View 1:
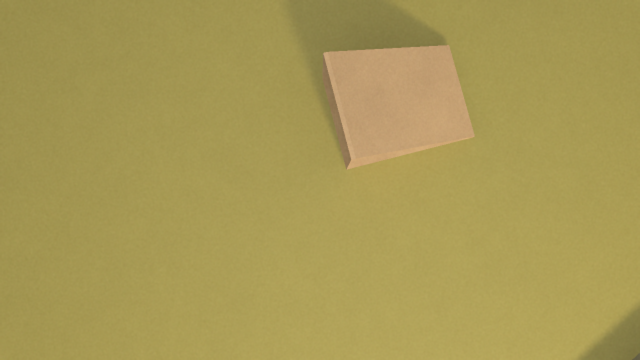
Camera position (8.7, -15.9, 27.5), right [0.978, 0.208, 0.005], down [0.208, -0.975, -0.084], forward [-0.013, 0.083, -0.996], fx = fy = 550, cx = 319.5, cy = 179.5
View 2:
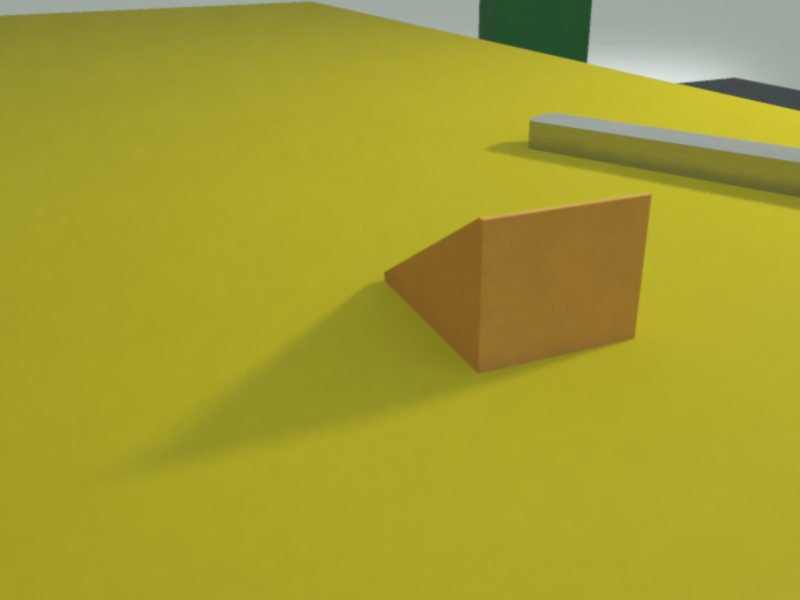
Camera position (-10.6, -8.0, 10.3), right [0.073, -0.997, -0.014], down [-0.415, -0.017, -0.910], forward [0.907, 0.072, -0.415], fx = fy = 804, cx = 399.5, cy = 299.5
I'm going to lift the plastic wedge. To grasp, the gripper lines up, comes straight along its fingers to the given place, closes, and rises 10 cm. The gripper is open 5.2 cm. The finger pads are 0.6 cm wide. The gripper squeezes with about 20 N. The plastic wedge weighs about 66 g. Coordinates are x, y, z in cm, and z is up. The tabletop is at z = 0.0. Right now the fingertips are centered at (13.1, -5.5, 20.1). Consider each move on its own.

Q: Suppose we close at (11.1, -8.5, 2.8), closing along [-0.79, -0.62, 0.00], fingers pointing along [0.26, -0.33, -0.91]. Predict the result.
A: A finger hits the plastic wedge on the way in.

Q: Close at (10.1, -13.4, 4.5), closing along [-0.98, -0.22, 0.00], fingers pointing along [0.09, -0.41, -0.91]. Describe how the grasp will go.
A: The fingers miss it, and close on air.
